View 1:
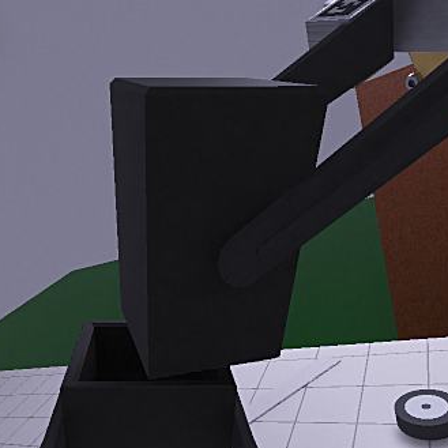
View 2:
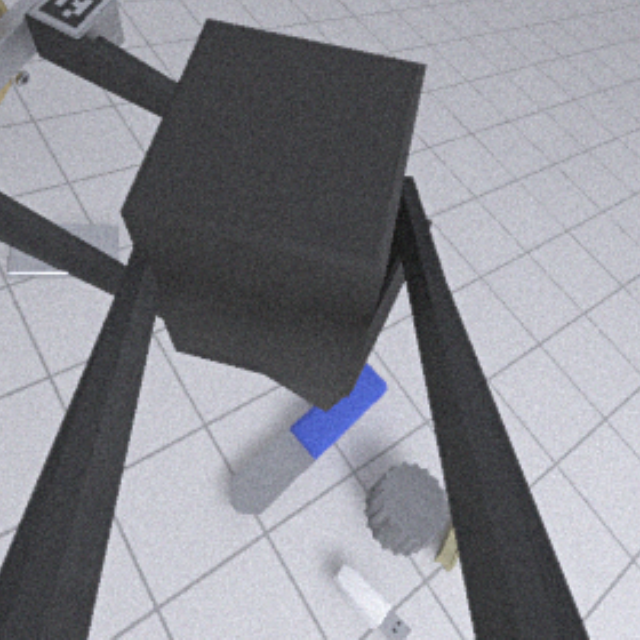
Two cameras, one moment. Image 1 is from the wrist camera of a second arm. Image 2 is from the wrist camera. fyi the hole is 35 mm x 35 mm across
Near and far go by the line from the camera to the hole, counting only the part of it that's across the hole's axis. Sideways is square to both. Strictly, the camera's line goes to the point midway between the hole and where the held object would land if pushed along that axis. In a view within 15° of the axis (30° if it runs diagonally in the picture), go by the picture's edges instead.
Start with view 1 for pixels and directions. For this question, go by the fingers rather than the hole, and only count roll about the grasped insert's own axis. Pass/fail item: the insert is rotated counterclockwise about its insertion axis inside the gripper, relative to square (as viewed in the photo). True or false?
False
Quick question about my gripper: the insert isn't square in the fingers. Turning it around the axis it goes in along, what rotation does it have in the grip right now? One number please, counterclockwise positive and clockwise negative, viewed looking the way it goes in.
-15°
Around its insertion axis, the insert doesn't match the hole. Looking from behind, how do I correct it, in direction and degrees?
Clockwise by 14°
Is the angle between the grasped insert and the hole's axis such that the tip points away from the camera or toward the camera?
away
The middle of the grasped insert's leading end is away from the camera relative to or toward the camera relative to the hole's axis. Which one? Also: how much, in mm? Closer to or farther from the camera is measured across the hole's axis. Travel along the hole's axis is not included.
away, 0.3 mm
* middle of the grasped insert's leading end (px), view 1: (193, 334)
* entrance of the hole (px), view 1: (149, 347)
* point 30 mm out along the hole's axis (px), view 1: (149, 241)
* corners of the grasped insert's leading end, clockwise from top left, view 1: (125, 314), (225, 301), (272, 358), (152, 379)
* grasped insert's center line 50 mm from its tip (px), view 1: (204, 140)
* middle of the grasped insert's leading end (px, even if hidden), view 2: (284, 292)
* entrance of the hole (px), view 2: (311, 250)
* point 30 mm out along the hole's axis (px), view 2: (337, 195)
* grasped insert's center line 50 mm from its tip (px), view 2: (285, 168)
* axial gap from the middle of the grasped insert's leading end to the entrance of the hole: 4.2 mm
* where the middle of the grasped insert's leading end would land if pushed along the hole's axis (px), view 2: (281, 298)
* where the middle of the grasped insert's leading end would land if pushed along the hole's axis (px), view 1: (193, 348)
